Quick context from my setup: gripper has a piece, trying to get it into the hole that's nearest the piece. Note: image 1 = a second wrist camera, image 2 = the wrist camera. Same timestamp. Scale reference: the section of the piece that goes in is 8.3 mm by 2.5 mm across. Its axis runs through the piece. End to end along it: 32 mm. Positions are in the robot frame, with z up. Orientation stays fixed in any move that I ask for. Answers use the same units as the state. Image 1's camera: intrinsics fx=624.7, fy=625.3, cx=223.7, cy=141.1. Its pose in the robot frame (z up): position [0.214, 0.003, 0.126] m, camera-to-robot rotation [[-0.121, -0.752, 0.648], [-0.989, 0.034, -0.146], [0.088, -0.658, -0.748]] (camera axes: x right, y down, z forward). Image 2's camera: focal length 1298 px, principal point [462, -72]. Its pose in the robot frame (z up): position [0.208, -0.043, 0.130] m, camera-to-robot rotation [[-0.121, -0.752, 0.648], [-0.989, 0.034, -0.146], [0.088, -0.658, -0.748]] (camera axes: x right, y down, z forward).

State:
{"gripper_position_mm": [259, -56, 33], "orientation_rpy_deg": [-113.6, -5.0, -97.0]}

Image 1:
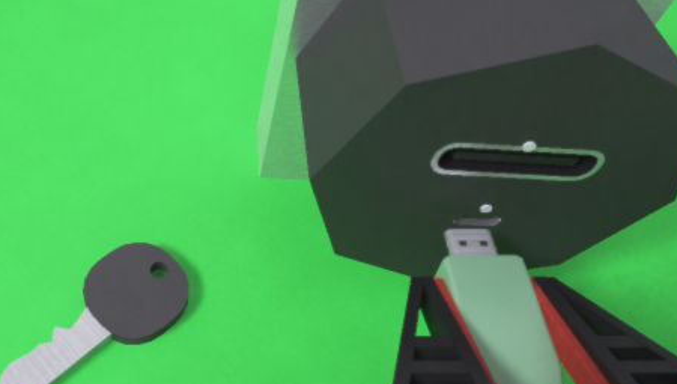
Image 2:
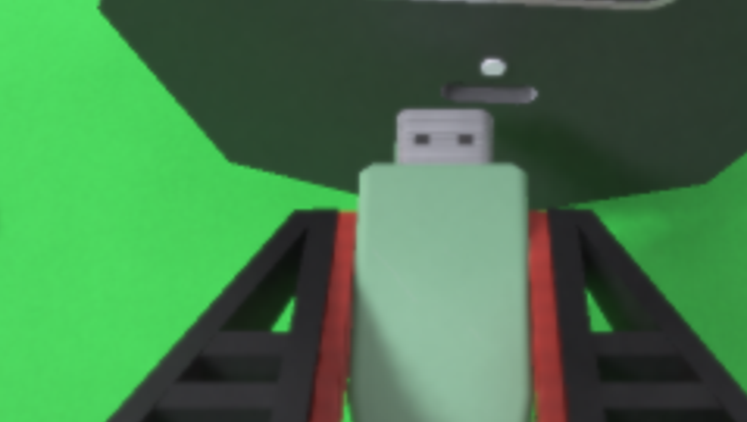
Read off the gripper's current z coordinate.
33 mm

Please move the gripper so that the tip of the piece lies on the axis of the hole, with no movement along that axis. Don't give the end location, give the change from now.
[-1, -4, -3]

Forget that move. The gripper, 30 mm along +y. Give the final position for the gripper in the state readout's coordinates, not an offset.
[259, -26, 33]
